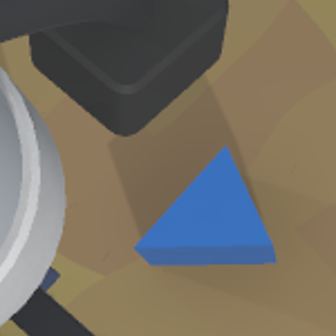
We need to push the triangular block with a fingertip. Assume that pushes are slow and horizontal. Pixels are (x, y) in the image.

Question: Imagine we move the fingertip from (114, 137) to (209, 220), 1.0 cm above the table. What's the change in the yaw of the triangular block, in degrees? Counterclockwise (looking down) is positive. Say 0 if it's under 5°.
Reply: 0
